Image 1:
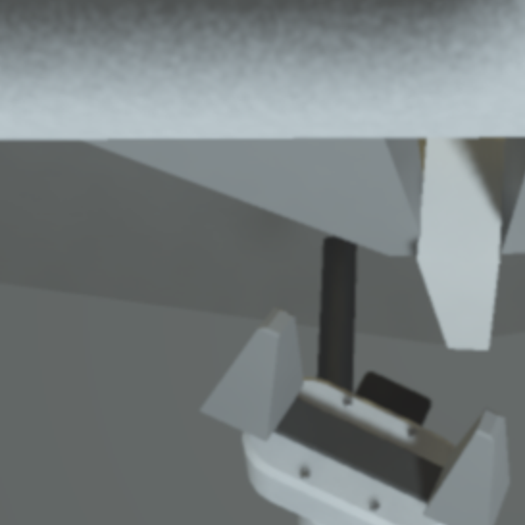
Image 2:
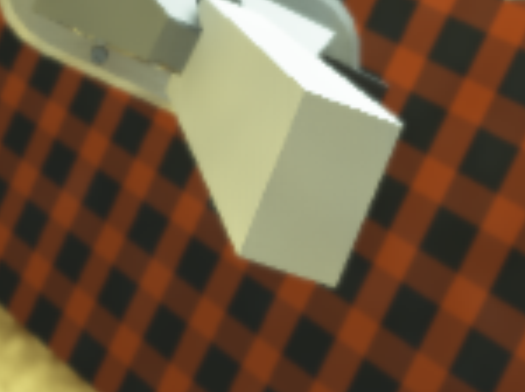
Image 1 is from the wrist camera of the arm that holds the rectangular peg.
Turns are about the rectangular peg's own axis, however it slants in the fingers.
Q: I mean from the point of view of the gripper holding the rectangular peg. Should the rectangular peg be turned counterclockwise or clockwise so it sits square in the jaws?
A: Counterclockwise
